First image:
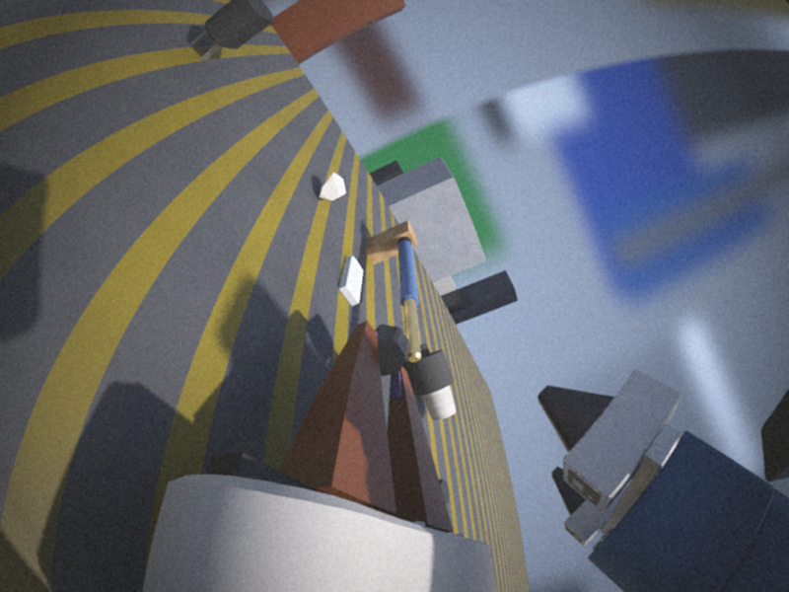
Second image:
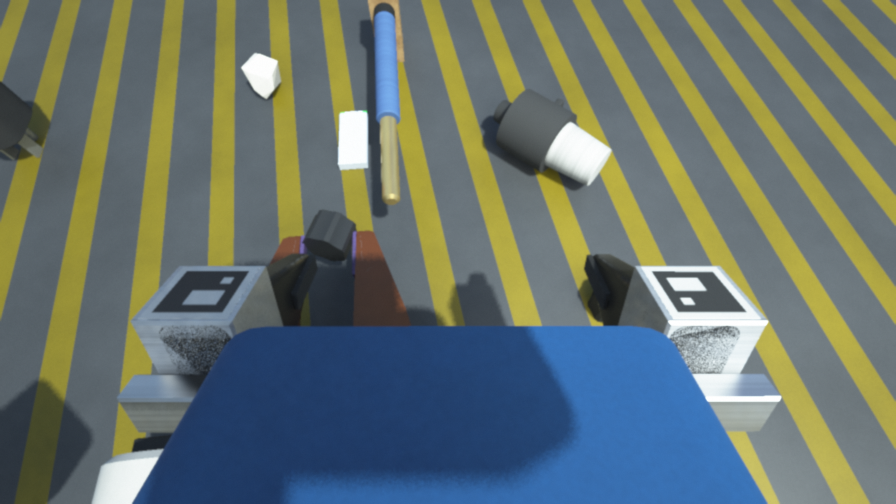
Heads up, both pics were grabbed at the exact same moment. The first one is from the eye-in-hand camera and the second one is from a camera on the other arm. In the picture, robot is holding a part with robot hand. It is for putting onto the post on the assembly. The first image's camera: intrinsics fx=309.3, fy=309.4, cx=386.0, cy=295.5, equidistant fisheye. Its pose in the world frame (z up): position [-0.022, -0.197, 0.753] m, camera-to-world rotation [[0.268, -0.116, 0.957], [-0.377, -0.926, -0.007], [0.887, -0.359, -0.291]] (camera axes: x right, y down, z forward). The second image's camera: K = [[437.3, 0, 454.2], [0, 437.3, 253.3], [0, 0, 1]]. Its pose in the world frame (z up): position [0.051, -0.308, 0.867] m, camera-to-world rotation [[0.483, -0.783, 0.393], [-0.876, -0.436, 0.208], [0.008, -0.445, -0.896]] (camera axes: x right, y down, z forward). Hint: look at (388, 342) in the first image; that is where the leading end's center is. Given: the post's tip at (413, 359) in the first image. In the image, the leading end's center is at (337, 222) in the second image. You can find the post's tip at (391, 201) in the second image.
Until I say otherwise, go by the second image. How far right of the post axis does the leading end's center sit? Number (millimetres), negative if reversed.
-23.1

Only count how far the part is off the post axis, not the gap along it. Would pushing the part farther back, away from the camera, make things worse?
Yes

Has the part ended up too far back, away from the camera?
Yes

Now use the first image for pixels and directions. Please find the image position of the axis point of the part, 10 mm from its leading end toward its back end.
(385, 352)

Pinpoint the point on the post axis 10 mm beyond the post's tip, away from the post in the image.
(414, 374)

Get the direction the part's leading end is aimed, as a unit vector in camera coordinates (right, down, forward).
[0.15, -0.33, 0.93]

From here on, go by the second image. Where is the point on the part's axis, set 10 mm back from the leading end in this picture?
(328, 241)

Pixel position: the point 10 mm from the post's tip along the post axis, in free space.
(392, 221)

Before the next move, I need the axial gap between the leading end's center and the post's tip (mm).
6.5 mm

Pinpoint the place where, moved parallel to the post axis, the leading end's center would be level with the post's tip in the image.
(337, 209)

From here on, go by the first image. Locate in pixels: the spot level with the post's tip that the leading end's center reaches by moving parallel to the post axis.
(388, 332)

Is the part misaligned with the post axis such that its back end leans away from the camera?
no

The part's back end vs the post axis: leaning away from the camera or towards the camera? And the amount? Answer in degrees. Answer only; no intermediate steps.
towards, 19 degrees
